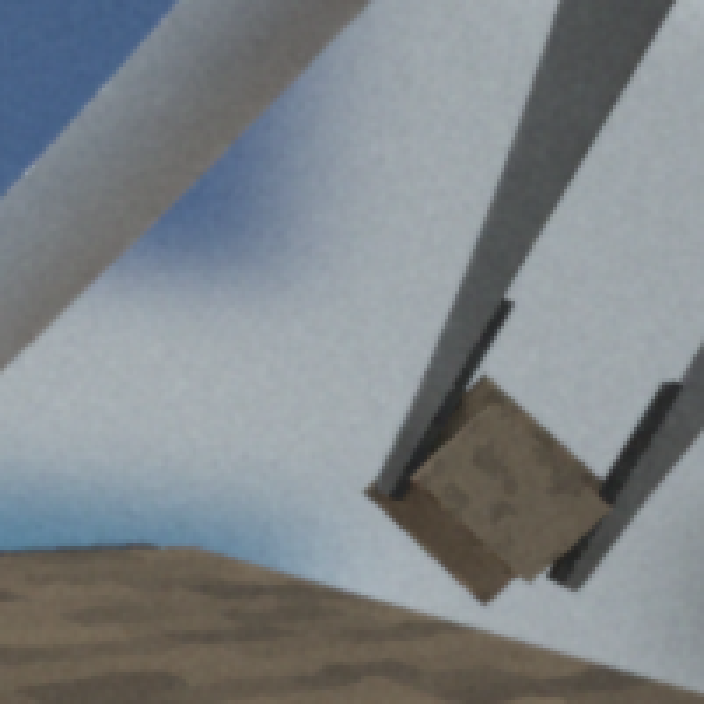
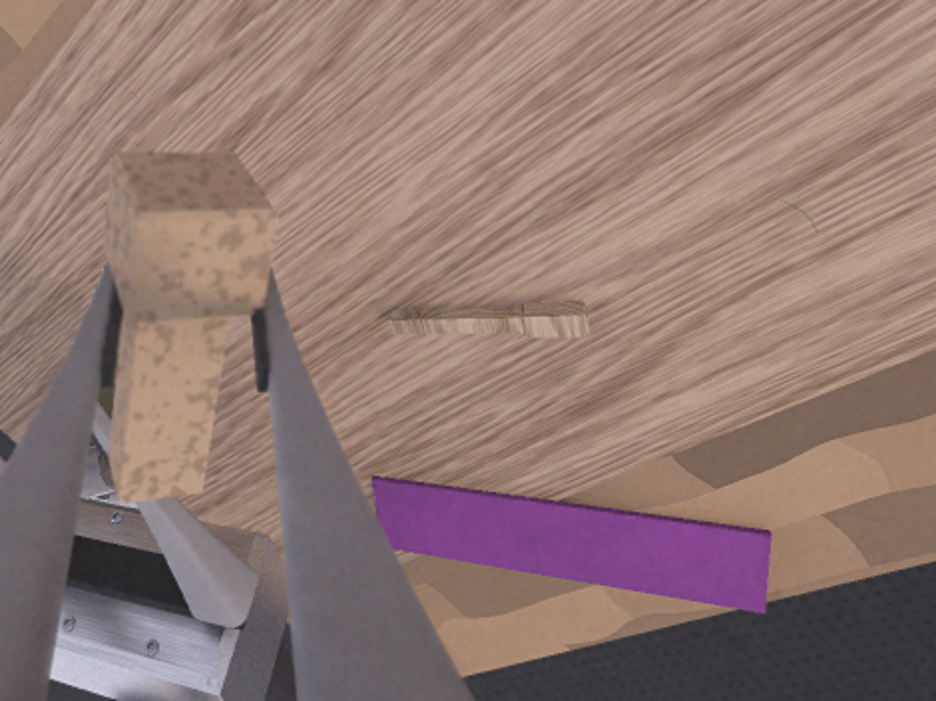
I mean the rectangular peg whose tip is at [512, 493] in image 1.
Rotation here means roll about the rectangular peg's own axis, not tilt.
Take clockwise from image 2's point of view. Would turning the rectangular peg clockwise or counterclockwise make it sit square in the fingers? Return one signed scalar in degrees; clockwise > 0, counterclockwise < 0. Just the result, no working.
+16
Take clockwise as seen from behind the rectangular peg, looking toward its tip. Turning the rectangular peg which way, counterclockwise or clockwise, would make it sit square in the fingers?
clockwise
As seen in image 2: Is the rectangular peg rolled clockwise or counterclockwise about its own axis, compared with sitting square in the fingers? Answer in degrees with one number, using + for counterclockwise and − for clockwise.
+16
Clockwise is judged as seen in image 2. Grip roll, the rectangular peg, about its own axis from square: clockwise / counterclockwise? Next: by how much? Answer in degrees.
counterclockwise, 16°
